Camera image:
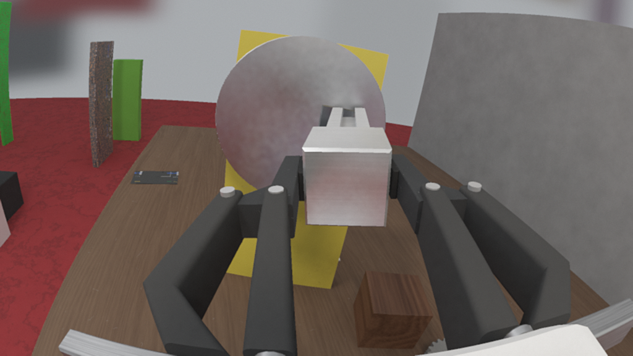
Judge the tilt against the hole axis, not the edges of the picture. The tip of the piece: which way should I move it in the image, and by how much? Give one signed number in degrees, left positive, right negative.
5.9°
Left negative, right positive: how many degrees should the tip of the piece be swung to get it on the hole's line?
-5.9°
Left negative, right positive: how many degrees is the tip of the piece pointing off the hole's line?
5.9°
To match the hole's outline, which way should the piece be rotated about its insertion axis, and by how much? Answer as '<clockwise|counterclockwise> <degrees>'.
clockwise 11.3
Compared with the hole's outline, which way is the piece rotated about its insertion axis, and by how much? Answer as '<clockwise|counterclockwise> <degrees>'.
counterclockwise 11.3
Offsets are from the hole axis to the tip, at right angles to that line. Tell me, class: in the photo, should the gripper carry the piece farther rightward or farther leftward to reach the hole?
It should carry it farther leftward.
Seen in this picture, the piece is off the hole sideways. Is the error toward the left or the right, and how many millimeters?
Toward the right, 8.6 mm
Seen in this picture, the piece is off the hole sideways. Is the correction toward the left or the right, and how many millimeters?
Toward the left, 8.6 mm
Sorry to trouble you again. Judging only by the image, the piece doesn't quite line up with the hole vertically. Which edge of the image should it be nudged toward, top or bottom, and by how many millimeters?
Bottom, 2.0 mm
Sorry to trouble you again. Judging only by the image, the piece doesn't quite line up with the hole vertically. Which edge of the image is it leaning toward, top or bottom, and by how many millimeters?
Top, 2.0 mm
